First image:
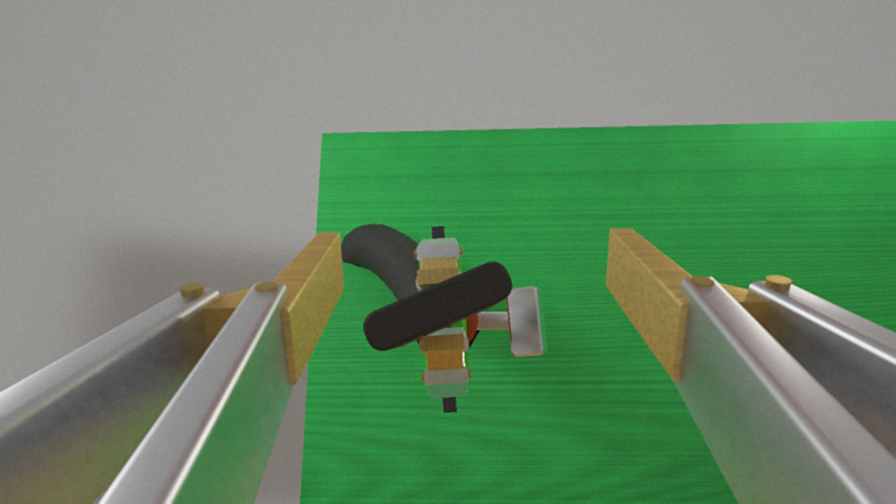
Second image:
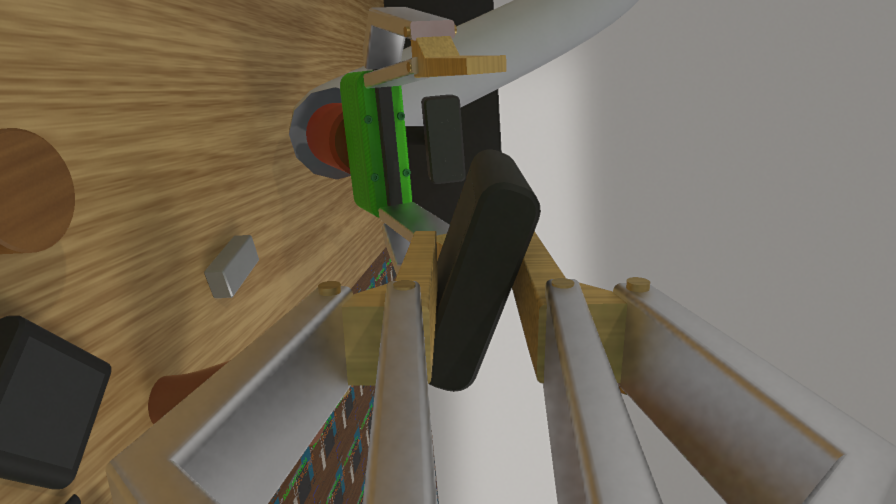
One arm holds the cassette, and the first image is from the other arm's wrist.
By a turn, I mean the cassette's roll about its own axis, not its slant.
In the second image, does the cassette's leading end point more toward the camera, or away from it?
Away
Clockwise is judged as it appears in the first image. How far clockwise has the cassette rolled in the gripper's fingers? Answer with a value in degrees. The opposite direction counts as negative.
-19
